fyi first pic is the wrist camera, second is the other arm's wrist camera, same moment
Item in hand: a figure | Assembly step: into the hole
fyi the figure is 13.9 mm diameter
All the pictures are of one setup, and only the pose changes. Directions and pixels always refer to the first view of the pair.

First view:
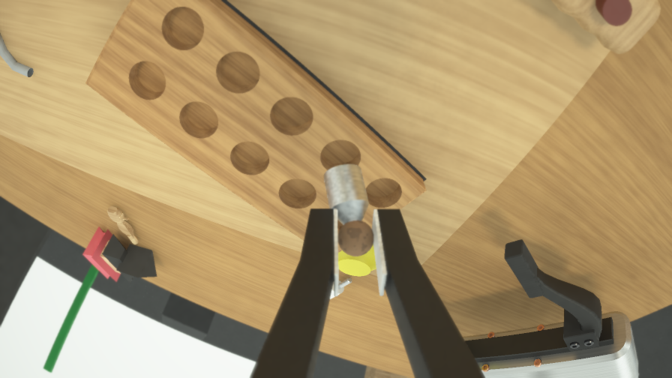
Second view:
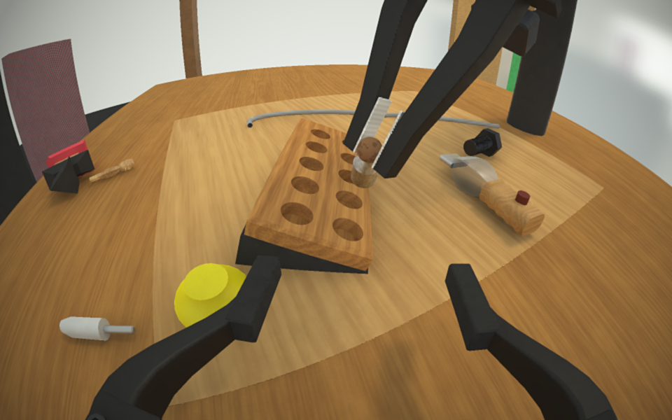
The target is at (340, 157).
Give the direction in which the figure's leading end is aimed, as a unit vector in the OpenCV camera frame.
[-0.18, -0.91, 0.37]

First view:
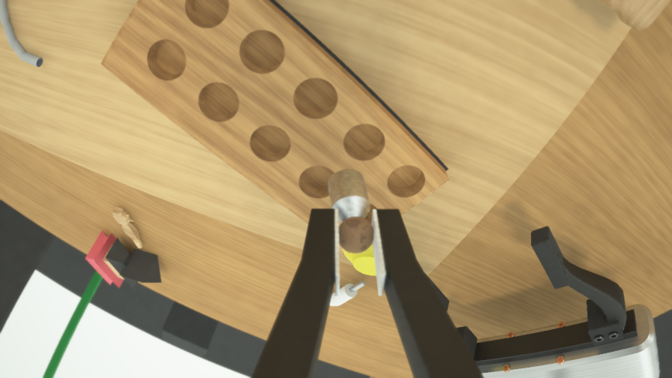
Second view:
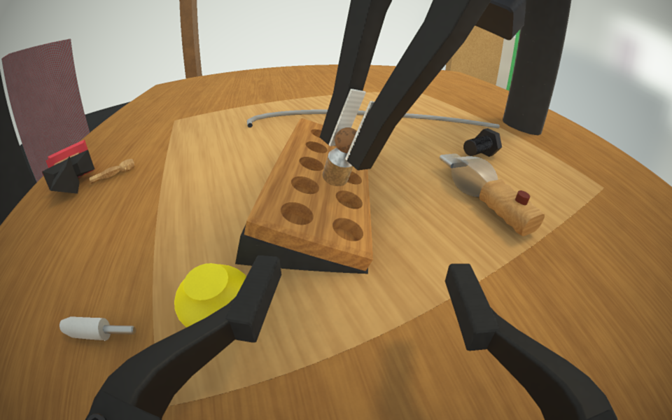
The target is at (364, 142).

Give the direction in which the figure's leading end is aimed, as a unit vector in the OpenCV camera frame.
[-0.11, -0.72, 0.68]

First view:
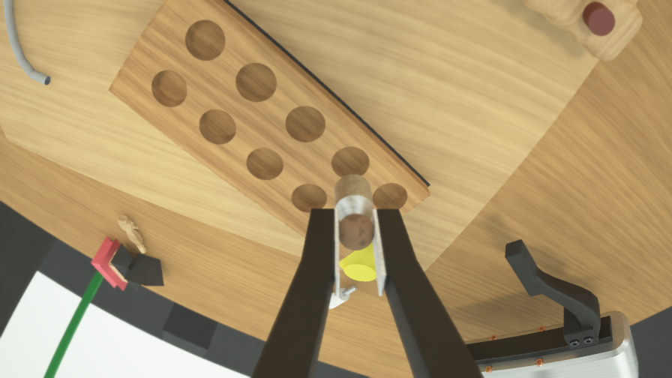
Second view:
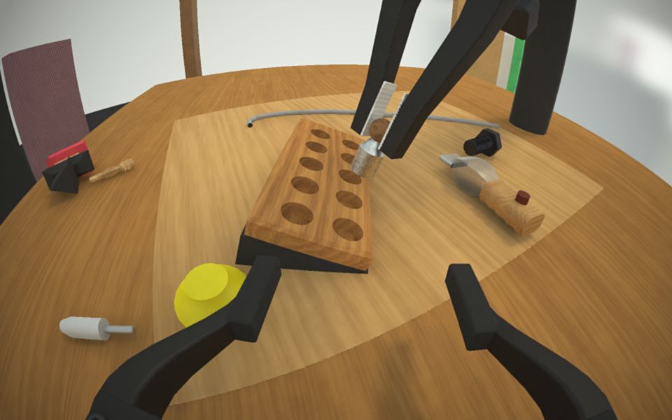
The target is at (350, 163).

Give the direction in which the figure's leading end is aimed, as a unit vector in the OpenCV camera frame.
[-0.01, -0.57, 0.82]

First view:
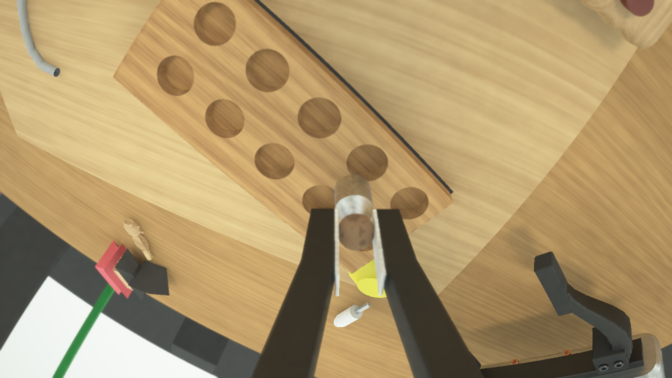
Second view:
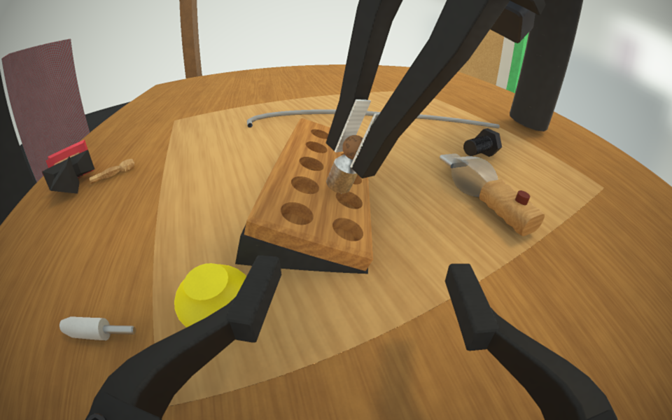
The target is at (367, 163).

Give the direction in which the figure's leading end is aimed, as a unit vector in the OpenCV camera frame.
[-0.01, -0.57, 0.82]
